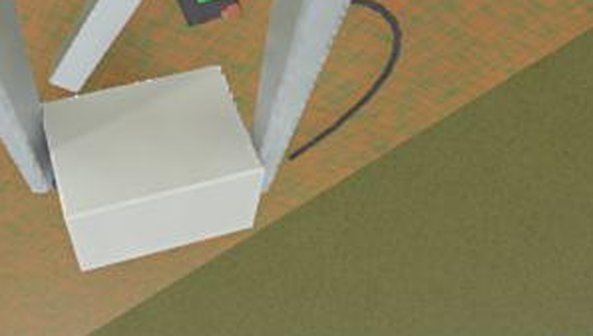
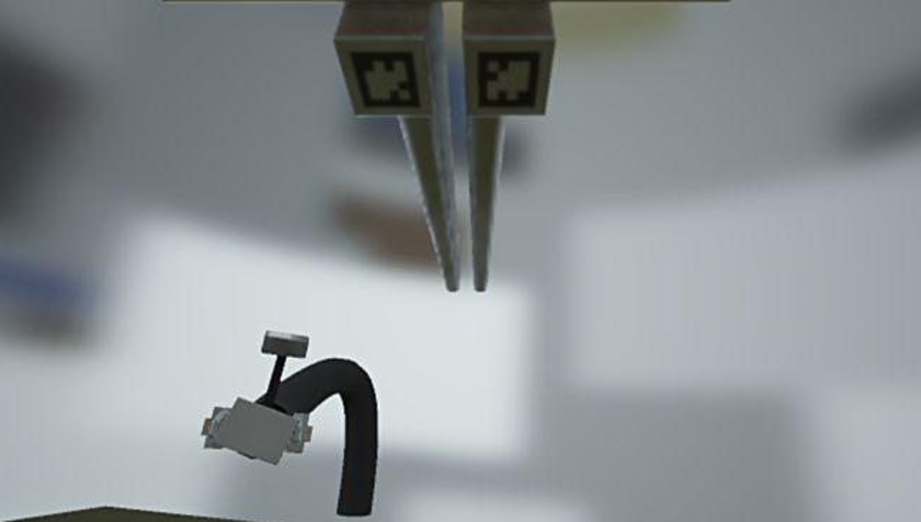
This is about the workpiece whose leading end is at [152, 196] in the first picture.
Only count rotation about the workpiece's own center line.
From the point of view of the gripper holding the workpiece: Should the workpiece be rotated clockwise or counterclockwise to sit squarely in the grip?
Clockwise

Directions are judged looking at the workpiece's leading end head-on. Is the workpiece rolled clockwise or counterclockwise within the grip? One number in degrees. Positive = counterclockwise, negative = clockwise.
-16

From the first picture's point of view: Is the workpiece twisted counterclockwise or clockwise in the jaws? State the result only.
Counterclockwise
